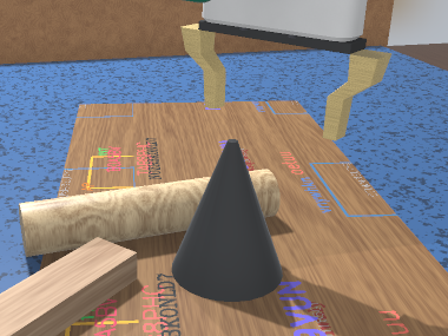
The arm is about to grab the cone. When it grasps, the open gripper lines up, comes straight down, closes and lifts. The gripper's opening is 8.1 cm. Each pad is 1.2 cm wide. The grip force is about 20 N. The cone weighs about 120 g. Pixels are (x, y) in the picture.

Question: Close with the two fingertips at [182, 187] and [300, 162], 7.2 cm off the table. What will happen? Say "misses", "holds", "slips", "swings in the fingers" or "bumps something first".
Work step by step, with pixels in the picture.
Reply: Way in: clear.
The fingers overlap it by 0.8 cm from their tips.
They meet a corner or a slope.
That's too steep for friction to hold.
Answer: slips
